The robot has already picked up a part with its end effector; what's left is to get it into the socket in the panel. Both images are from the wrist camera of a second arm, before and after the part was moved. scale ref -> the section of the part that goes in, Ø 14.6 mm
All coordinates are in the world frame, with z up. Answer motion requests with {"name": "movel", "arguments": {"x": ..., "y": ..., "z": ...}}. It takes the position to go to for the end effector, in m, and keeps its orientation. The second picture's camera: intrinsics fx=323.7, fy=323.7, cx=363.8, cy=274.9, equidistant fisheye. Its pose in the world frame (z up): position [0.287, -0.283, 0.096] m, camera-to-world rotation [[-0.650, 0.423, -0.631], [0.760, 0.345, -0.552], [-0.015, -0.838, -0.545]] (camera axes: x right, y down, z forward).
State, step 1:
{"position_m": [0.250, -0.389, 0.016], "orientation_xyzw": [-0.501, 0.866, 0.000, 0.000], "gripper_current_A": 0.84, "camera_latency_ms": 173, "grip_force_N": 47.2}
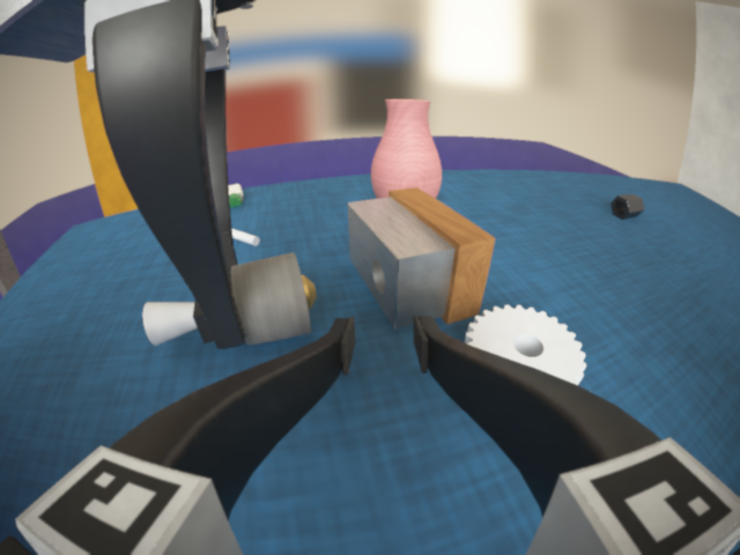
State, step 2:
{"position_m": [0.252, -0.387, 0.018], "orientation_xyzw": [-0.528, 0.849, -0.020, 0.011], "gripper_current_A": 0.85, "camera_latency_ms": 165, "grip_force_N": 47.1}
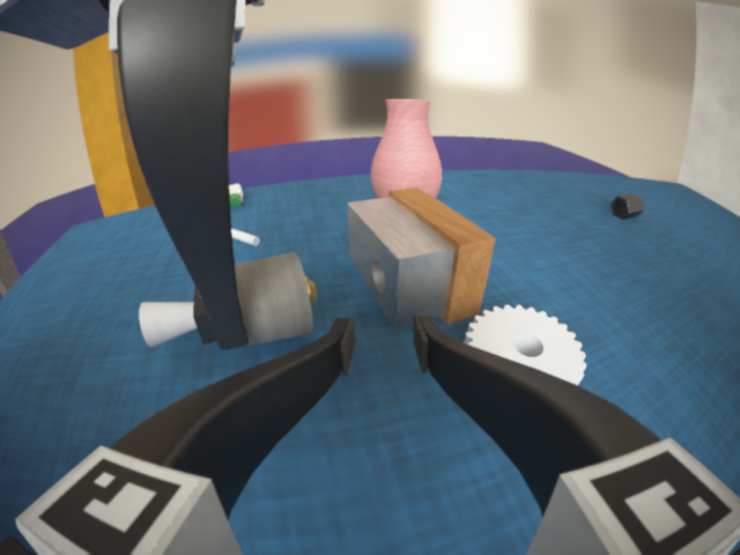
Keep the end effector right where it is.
{"name": "movel", "arguments": {"x": 0.252, "y": -0.387, "z": 0.018}}
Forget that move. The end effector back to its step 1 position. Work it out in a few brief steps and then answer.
Now at [0.252, -0.387, 0.018]
Move by [-0.002, -0.002, -0.002]
x: 0.252 - 0.002 = 0.250
y: -0.387 - 0.002 = -0.389
z: 0.018 - 0.002 = 0.016
Final answer: {"name": "movel", "arguments": {"x": 0.250, "y": -0.389, "z": 0.016}}
